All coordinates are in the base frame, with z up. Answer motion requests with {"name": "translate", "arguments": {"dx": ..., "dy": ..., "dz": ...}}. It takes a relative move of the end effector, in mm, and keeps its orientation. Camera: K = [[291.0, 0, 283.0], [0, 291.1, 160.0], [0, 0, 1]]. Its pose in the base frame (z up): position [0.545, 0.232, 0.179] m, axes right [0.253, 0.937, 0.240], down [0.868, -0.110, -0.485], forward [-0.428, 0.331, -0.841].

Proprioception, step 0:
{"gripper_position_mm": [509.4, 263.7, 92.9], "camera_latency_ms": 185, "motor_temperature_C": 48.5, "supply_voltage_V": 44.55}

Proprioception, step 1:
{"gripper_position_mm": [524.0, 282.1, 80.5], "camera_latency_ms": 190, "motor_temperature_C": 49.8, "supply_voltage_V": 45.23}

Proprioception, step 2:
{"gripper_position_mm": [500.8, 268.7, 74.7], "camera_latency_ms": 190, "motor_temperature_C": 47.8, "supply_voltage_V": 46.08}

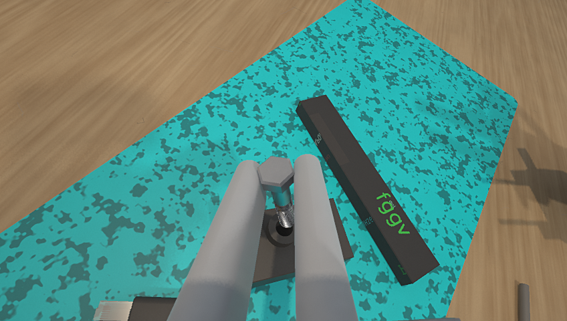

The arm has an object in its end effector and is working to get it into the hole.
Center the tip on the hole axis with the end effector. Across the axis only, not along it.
{"name": "translate", "arguments": {"dx": 0.8, "dy": 0.5, "dz": 0.0}}

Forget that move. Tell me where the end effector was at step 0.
[509.4, 263.7, 92.9]

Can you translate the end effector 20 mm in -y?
{"name": "translate", "arguments": {"dx": 0.0, "dy": -20.0, "dz": 0.0}}
